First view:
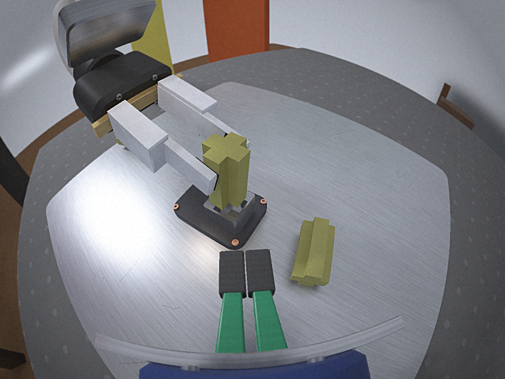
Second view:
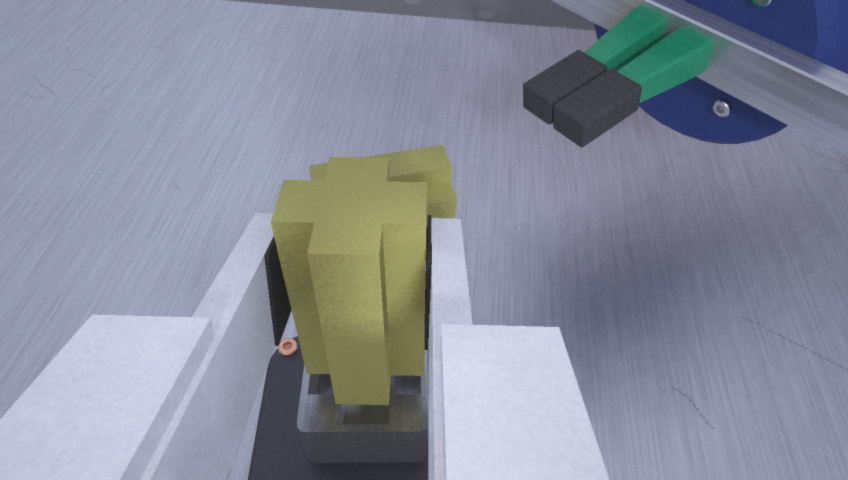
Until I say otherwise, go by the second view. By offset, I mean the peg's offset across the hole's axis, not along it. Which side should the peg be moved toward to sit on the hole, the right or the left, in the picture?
left
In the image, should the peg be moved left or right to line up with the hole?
Left
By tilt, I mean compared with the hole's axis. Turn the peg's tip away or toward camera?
away
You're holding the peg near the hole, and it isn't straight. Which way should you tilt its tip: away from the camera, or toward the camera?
away
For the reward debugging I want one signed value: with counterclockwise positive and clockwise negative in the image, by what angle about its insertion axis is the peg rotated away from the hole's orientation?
-2°
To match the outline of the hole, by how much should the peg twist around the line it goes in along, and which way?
Anticlockwise, 2°.
